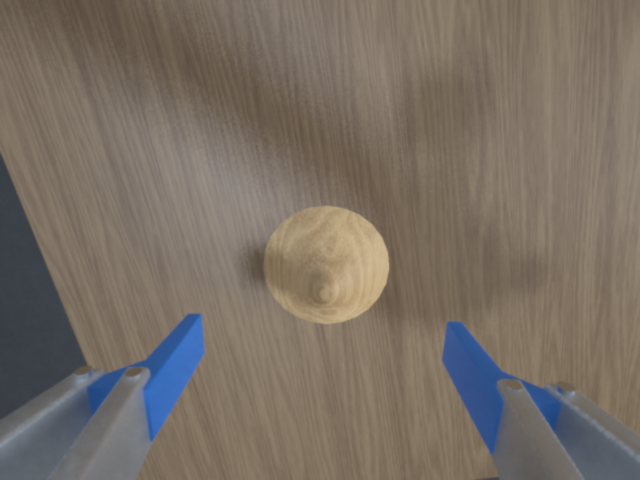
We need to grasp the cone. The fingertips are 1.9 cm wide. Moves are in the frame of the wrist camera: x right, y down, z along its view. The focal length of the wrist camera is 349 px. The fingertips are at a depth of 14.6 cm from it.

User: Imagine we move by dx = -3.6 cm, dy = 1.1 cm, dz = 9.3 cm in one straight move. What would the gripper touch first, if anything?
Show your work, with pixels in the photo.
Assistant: Path of the gripper's tip: [323, 337] to [269, 315]
Height above the table: 8.5 cm to -0.1 cm
After 8.4 cm, a finger hits the cone at [354, 306].
Answer: The cone

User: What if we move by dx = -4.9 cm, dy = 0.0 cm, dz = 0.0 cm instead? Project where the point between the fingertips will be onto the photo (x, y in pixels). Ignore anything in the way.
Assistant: [205, 337]

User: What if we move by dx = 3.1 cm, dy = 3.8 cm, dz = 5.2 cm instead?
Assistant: [376, 378]
